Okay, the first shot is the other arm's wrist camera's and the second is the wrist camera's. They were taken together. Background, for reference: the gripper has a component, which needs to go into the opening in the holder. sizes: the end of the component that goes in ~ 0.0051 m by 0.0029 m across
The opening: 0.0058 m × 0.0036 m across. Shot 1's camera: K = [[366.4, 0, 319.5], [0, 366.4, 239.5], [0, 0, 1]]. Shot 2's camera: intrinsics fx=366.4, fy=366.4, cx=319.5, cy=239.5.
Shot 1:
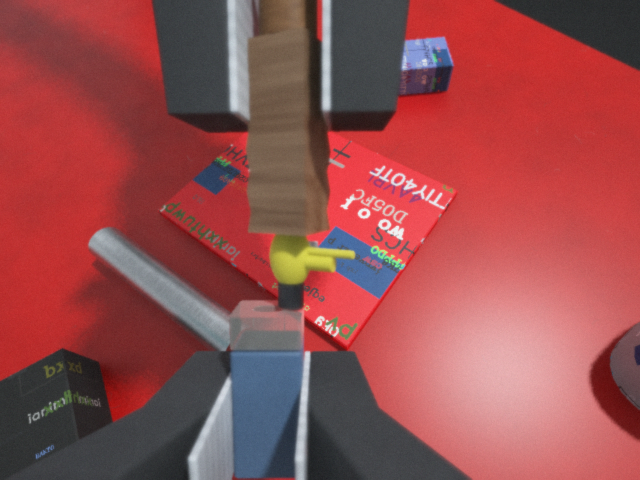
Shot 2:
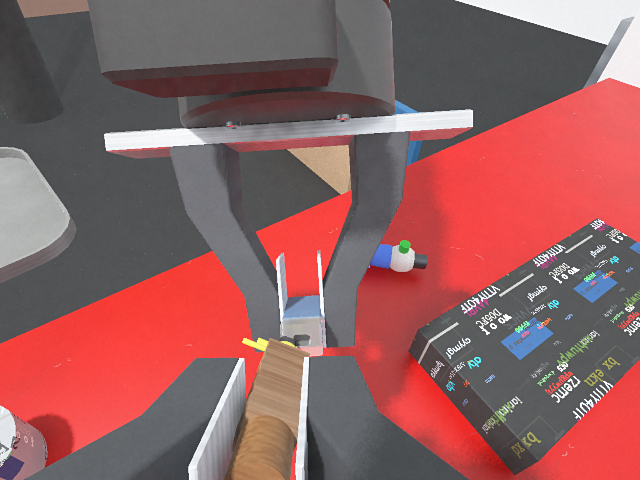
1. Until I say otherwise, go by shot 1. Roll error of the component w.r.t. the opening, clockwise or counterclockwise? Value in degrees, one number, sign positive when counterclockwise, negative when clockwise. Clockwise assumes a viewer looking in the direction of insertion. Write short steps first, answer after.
Across its tip, its midline runs from (279, 304) to (302, 308)
Matched to the opening, that would run from (277, 306) to (304, 306)
So it's rolled about 26° clockwise
Answer: -26

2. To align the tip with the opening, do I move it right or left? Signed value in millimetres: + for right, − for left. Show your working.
Tip at (290, 306), opening at (269, 308)
Gap along the axis ≈ 0.4 mm
Pushed straight in, it lands at (291, 308)
Its miss has a component of 22.0 px right
Scale that way ≈ 5.41 px/mm
Offset = 22.0 / 5.41 = 4.1 mm
Answer: -4.1

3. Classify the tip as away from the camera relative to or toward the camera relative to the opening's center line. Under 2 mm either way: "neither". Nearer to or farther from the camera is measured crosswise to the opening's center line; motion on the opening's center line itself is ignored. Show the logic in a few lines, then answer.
Shot 1: tip at (290, 306), opening at (269, 308)
Shot 2: tip at (287, 341), opening at (301, 340)
Let g be the gap along the axis, d the offset away from shot 1's camera, and s the offset to the right in shot 1
s ≈ 4.1 mm
In shot 1 it looks 0.1 mm out along the axis: 0.95 g + 0.3 d - 0.01 s = 0.1
In shot 2 it looks 0.7 mm out along the axis: 0.39 g + 0.88 d + 0.26 s = 0.7
Solving: g = 0.3 mm, d = -0.6 mm
Answer: neither

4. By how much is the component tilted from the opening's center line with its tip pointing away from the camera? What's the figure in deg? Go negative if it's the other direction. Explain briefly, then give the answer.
If it were straight, the component would be seen about 73° from end-on
It's seen about 71° from end-on
Its back end leans 73 - 71 = 2° toward the camera, so its tip points away from the camera
Answer: 2

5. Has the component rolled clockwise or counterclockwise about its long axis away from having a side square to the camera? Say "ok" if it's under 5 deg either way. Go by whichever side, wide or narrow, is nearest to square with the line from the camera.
clockwise

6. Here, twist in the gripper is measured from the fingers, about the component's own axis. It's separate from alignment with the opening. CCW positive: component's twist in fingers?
-23°

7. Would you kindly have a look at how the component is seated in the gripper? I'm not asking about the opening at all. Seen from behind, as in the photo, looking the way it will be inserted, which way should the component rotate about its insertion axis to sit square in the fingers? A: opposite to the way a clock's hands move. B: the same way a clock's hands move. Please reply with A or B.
A

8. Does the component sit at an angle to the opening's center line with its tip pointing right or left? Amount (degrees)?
0 deg

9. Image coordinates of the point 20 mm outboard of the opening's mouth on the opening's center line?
(267, 200)

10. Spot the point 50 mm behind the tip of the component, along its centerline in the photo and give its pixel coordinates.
(288, 17)

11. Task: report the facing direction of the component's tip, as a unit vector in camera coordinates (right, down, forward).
[0.00, 0.99, 0.14]

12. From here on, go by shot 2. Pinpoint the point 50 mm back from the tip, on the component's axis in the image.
(263, 455)

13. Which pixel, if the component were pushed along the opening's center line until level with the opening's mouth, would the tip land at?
(288, 341)

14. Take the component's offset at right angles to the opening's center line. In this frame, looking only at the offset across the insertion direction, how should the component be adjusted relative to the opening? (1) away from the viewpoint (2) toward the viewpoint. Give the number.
2

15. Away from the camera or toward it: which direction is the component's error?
Away from the camera.

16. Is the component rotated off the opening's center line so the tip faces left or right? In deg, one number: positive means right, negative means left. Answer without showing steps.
0
